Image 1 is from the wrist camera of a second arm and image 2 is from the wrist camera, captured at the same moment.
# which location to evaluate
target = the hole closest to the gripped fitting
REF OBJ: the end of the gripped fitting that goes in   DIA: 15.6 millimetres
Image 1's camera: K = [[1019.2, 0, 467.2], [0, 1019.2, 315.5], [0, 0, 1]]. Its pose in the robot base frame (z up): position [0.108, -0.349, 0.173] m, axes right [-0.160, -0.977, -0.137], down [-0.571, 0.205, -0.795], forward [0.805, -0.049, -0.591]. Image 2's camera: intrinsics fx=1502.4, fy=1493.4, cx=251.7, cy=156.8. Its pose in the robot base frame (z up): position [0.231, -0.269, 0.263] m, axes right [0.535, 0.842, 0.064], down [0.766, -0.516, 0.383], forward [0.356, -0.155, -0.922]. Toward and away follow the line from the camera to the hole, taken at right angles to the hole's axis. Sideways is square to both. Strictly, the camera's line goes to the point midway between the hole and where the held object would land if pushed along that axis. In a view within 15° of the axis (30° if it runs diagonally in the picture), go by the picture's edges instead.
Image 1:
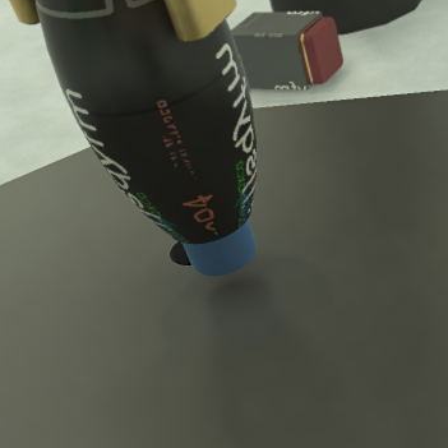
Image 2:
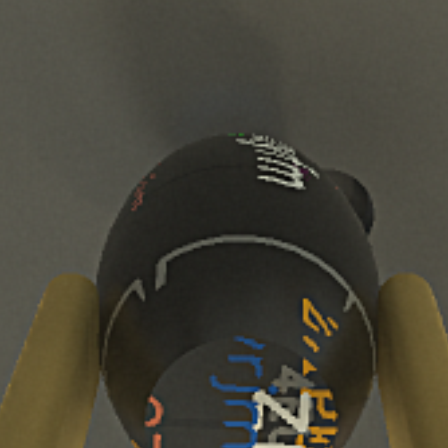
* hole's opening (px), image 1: [203, 246]
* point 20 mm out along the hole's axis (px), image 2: [336, 273]
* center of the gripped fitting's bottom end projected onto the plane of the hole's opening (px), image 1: [230, 273]
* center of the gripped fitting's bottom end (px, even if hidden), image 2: [235, 182]
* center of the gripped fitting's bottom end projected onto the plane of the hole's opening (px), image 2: [233, 169]
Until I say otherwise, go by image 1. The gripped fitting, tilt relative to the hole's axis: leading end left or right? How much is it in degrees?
2 deg right
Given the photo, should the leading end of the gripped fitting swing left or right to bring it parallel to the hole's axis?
left
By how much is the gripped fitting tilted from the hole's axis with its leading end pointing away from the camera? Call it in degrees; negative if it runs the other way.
6
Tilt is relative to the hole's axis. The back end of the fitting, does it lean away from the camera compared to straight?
No
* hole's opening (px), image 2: [322, 216]
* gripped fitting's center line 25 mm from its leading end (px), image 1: [189, 166]
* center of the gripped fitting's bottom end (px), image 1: [224, 254]
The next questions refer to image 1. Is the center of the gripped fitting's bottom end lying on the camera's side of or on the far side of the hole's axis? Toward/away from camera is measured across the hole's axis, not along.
camera's side
